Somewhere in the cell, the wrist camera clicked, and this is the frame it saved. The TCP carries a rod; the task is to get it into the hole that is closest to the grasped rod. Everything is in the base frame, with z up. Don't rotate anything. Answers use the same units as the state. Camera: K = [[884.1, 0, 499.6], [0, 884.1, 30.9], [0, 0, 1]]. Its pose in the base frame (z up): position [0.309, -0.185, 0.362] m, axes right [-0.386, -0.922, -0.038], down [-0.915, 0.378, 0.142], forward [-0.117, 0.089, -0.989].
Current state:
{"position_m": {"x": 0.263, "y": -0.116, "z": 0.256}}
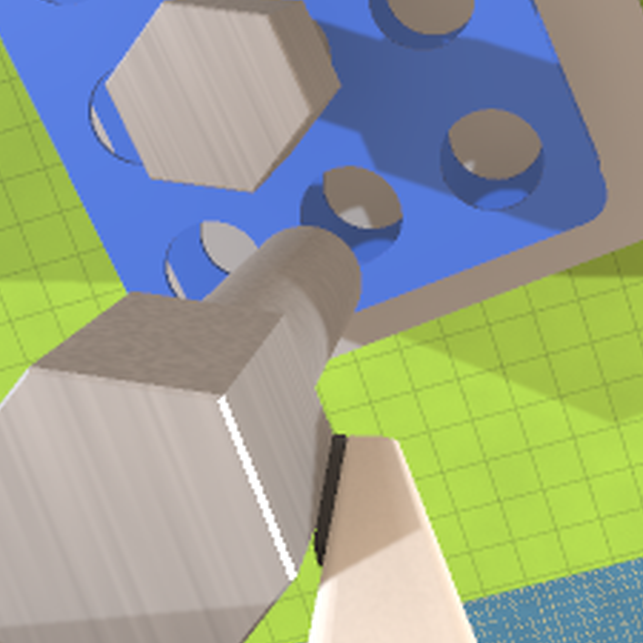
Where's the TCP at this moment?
{"x": 0.263, "y": -0.116, "z": 0.256}
